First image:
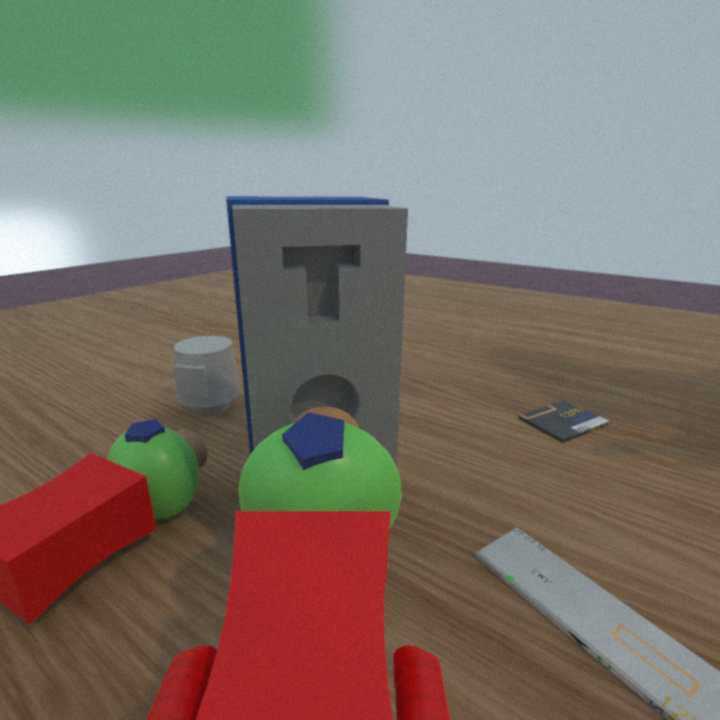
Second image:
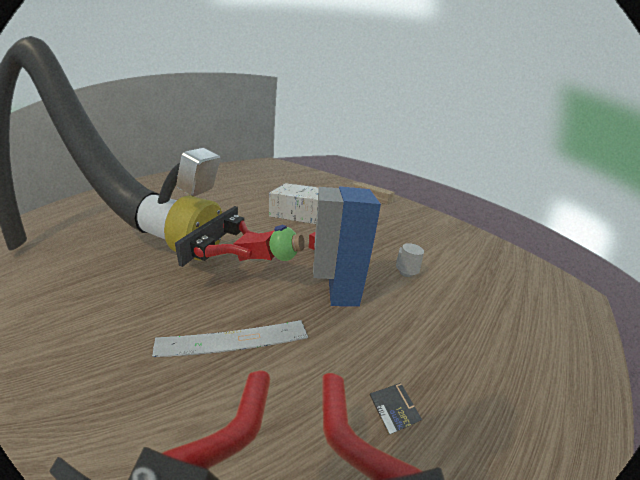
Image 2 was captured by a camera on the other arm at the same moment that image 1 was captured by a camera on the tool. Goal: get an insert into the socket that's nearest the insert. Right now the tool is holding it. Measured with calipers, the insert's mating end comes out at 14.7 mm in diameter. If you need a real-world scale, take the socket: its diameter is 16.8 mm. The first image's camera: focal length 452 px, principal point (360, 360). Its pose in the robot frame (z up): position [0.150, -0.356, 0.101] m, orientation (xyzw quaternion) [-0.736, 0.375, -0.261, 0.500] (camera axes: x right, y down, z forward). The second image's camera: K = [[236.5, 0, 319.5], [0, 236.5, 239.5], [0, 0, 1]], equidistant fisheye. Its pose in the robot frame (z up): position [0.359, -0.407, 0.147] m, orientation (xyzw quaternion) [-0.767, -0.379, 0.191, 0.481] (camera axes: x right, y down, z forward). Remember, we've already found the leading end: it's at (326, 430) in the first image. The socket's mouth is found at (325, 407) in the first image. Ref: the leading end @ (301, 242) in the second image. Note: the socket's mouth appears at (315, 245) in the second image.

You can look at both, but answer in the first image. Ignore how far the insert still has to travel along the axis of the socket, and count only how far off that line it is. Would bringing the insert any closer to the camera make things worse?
Yes
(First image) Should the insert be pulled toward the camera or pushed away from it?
pushed
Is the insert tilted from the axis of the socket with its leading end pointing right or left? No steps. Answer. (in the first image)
right
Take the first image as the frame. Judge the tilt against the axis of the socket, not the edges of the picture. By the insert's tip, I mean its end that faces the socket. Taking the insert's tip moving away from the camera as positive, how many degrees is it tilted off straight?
-10.9°
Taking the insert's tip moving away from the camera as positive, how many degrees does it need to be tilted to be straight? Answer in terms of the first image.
10.9°
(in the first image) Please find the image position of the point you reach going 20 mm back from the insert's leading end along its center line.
(319, 508)
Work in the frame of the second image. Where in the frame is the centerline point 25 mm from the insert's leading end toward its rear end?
(275, 244)
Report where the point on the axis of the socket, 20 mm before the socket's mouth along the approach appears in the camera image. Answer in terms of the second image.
(291, 243)
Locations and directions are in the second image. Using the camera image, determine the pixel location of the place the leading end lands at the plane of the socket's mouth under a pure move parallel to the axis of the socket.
(315, 243)
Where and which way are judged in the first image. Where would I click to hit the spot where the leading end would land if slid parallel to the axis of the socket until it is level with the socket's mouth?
(316, 406)
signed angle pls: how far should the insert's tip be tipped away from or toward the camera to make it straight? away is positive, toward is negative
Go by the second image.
+20.5°
